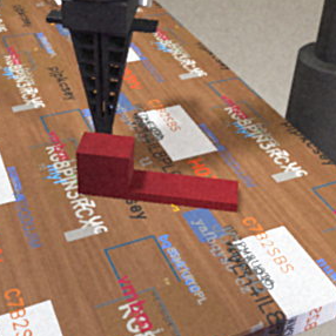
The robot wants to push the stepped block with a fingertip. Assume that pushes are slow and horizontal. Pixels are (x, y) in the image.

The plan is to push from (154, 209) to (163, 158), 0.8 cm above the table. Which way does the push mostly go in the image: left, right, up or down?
up

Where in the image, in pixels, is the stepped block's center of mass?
(130, 173)

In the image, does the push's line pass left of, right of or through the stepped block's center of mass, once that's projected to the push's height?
Right of it

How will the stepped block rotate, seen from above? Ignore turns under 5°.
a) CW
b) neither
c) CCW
c
